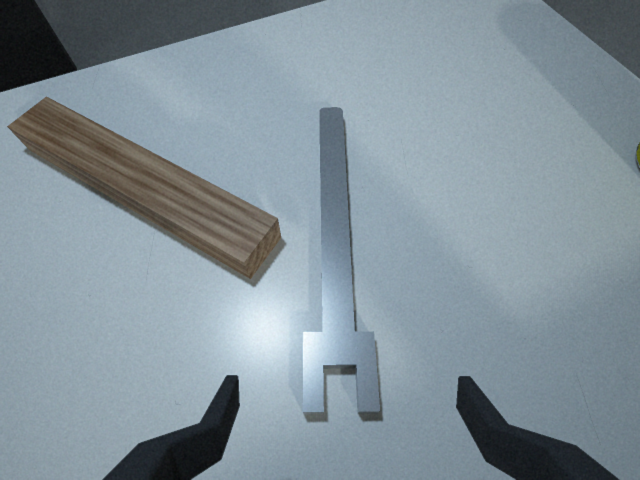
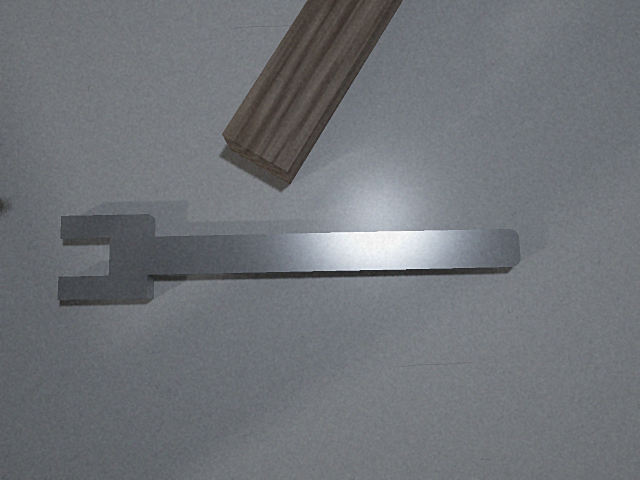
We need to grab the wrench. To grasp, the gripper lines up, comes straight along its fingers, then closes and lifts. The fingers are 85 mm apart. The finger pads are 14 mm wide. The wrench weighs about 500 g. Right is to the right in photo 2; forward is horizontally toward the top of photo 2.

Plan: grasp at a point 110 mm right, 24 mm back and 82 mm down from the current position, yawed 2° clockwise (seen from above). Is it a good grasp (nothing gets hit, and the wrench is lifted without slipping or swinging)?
Yes
